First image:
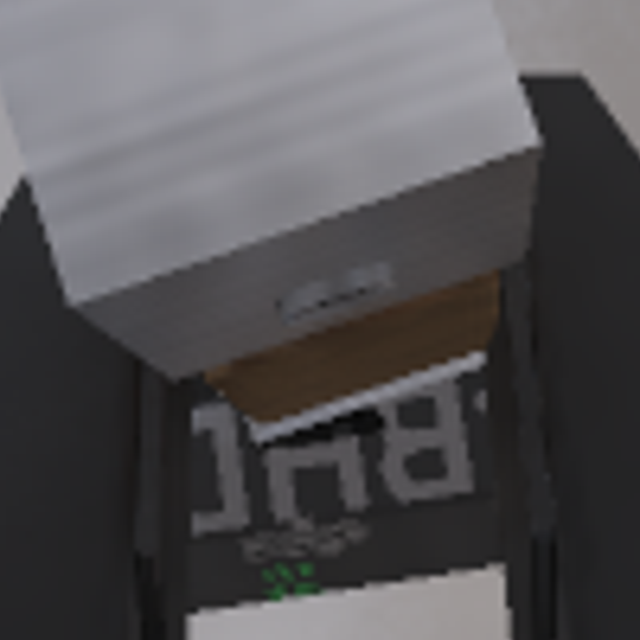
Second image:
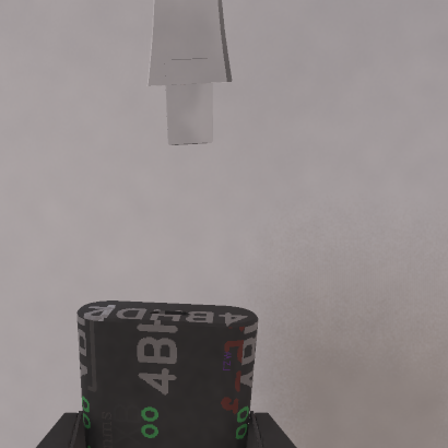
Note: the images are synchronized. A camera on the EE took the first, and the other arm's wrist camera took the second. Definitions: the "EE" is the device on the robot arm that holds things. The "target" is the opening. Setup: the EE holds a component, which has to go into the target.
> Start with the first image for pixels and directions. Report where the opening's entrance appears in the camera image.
(319,422)
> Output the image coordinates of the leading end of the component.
(376,361)
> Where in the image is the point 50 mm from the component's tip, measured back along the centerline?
(320,229)
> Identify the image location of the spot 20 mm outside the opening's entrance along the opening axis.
(314,354)
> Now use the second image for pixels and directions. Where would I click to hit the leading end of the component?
(190,143)
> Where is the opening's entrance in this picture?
(170,312)
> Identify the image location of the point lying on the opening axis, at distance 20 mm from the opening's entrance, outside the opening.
(173,190)
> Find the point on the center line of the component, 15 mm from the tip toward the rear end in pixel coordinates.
(187,21)
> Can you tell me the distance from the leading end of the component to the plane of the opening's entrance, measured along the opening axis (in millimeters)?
26.7 mm
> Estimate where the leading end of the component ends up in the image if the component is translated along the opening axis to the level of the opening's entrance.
(184,316)
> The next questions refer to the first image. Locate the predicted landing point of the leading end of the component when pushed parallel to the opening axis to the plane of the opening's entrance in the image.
(373,451)
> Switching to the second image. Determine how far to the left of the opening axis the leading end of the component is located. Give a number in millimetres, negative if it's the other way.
-2.4
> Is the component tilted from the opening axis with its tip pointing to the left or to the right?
Right
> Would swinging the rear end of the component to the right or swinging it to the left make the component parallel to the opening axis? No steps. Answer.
Right
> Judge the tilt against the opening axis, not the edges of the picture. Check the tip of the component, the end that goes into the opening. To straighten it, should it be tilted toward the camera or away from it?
Toward the camera
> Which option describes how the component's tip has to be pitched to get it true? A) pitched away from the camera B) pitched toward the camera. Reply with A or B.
B
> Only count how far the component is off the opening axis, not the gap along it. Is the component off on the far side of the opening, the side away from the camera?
No
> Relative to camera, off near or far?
Near
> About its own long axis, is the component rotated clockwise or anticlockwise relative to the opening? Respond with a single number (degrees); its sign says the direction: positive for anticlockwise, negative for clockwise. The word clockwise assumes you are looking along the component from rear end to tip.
10.2
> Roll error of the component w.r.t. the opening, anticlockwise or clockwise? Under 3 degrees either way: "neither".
Anticlockwise
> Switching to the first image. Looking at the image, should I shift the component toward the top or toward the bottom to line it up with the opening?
Shift it toward the top of the image.
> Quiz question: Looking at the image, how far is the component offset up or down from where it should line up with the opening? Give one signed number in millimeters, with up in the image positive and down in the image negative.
-1.5 mm
